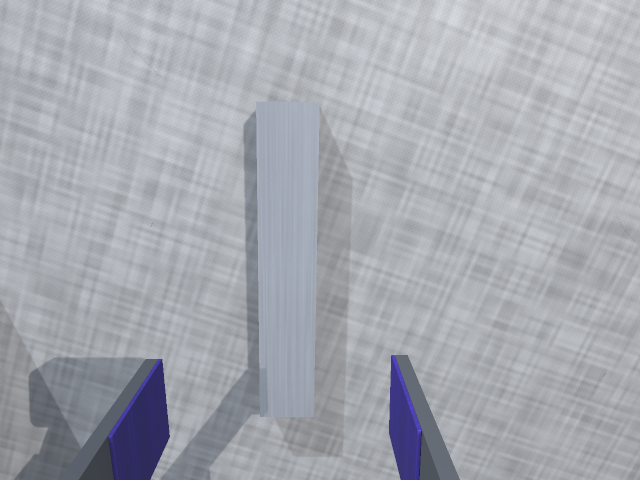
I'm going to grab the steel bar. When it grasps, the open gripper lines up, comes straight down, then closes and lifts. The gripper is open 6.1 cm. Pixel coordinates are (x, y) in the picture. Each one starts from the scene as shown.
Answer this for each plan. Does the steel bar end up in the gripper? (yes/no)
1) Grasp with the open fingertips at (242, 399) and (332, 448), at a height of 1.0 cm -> no
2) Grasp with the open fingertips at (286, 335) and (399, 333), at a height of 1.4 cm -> no
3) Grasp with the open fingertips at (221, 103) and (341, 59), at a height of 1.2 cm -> no
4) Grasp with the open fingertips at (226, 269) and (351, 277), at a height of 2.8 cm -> no
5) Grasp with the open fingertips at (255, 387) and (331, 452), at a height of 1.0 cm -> no
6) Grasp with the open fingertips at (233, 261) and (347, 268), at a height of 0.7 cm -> yes
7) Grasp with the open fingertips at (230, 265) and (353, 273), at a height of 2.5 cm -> no
